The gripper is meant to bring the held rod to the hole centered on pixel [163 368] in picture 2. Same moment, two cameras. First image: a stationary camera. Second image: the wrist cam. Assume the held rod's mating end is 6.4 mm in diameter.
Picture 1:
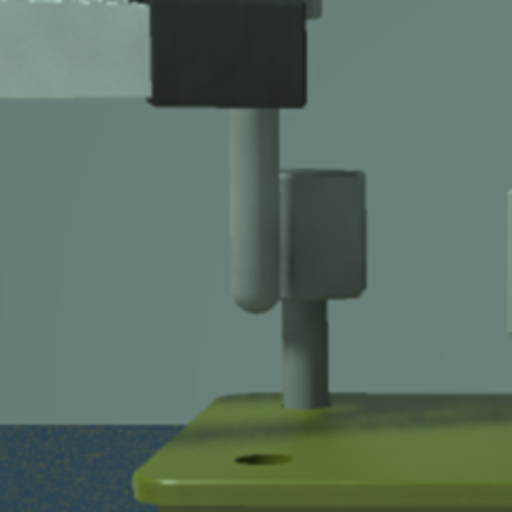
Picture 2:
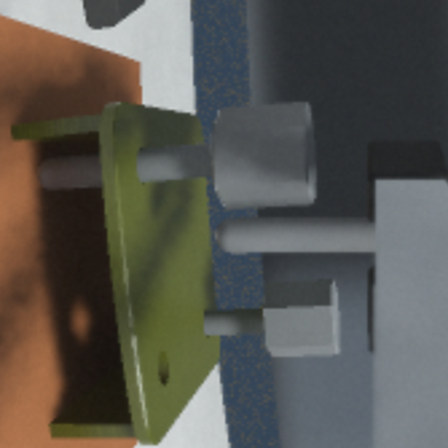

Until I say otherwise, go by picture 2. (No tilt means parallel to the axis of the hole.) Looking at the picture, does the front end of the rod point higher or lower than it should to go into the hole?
higher

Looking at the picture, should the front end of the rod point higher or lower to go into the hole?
lower

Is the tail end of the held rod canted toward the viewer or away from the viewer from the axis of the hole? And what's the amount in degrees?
1° away

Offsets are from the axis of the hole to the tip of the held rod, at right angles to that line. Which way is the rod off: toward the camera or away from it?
Toward the camera, 9.9 mm.

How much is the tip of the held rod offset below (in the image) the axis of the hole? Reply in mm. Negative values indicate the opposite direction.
-25.0
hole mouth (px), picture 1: (264, 459)
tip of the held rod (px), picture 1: (256, 313)
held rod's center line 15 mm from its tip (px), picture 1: (255, 200)
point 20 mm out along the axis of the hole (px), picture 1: (260, 294)
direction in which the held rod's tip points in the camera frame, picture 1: [-0.03, 0.98, 0.21]
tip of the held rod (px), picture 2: (215, 235)
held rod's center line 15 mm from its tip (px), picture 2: (296, 234)
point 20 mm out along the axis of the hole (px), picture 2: (260, 365)
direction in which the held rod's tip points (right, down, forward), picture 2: [-1.00, 0.01, -0.05]
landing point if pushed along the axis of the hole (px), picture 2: (141, 240)
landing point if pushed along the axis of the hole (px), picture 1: (259, 422)

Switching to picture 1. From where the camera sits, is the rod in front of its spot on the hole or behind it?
behind

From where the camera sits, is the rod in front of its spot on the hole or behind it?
behind
